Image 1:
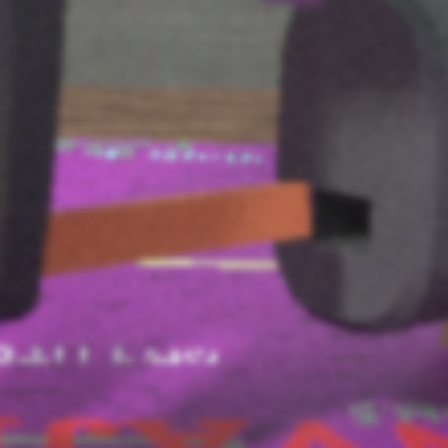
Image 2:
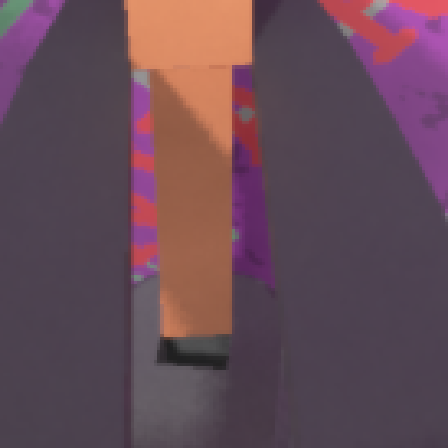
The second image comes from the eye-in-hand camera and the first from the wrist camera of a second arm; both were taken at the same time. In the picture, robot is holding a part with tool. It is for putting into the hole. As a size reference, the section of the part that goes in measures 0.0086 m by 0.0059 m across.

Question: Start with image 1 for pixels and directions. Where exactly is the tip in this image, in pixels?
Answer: [284, 208]
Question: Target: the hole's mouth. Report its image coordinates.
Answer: [341, 220]
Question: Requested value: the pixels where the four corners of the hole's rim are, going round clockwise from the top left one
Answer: [314, 186], [372, 199], [368, 255], [311, 241]
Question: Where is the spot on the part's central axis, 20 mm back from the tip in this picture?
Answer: [151, 228]
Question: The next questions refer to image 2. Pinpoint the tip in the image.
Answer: [196, 316]
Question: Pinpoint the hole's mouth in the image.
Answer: [194, 344]
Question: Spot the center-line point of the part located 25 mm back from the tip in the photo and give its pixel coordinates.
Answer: [192, 178]
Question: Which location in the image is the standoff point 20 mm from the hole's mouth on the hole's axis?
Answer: [187, 244]
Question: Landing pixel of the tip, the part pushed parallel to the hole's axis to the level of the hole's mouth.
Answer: [199, 358]
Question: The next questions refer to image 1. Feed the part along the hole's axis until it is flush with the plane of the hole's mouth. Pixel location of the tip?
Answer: [336, 201]
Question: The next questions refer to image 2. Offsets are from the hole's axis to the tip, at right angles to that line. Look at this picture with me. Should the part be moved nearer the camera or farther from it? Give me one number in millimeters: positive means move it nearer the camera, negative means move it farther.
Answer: -2.2 mm
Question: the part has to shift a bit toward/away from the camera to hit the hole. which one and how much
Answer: away, 2.2 mm
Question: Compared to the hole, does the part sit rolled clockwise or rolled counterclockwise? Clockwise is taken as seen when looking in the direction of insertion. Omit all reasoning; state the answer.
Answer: Counterclockwise
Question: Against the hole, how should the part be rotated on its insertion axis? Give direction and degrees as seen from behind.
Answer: Clockwise 10°
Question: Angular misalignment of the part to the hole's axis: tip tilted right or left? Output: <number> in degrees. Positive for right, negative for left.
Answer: -1
